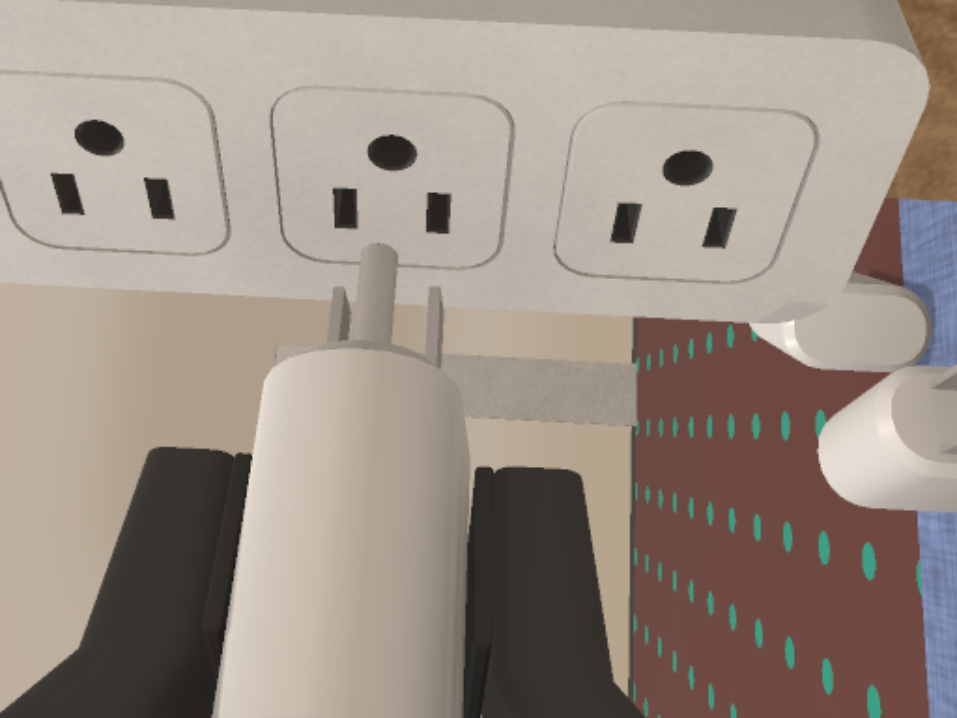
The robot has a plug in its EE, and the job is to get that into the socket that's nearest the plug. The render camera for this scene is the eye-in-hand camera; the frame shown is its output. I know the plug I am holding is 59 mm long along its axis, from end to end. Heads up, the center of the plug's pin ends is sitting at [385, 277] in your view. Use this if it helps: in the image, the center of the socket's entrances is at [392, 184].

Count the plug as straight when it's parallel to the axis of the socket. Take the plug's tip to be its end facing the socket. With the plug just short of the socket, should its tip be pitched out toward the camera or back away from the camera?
Back away from the camera

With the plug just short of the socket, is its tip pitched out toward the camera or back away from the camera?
Out toward the camera

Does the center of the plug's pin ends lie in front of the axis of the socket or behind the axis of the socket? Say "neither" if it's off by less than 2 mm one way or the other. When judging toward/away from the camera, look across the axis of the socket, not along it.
Behind

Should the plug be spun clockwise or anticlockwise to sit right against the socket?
clockwise

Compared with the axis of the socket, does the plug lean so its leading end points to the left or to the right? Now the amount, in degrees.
1 degree left

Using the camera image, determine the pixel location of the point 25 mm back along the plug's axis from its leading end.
[369, 458]

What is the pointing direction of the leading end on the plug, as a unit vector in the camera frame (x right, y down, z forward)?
[0.05, -0.78, 0.62]

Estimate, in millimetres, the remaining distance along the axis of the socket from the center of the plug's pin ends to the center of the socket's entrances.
10.9 mm

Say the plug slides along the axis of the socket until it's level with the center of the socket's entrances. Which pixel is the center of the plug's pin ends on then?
[391, 215]
